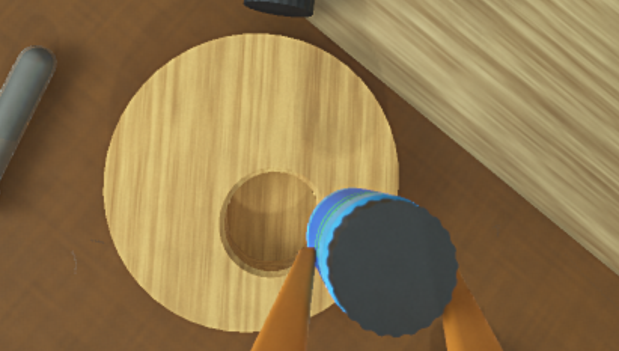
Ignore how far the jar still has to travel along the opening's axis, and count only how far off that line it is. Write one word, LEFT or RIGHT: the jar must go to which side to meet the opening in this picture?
LEFT
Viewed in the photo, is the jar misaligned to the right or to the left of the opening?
Right
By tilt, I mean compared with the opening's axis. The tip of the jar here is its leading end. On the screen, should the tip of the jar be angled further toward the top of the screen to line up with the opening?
Yes
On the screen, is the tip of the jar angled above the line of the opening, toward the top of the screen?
No
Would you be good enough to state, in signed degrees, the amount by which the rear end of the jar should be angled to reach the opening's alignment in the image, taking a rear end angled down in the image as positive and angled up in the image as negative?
+4°
